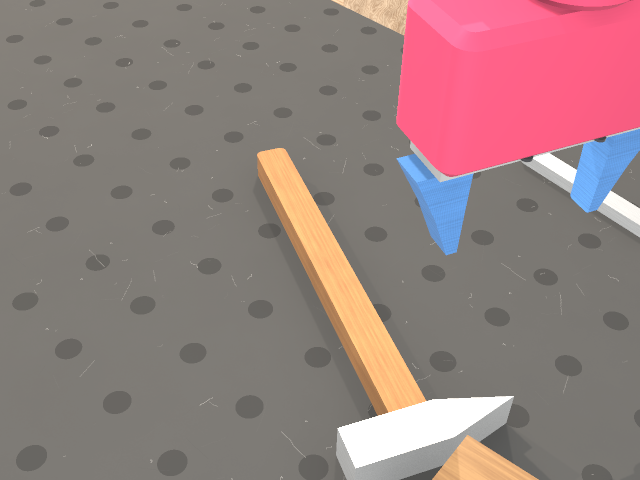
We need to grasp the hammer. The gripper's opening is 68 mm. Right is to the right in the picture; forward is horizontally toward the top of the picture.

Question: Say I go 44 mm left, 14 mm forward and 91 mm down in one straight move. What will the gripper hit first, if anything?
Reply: The hammer
